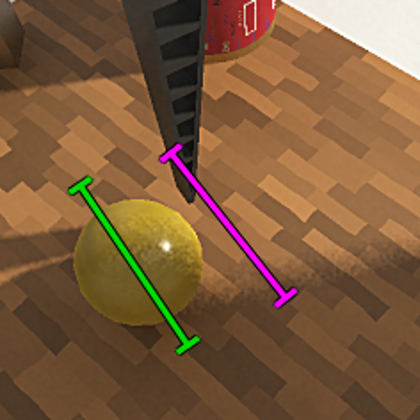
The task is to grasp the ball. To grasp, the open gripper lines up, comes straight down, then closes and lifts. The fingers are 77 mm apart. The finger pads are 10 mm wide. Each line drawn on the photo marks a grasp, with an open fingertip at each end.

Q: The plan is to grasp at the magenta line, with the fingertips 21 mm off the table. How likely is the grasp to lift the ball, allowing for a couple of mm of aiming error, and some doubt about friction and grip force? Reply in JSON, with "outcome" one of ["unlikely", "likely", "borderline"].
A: {"outcome": "unlikely"}
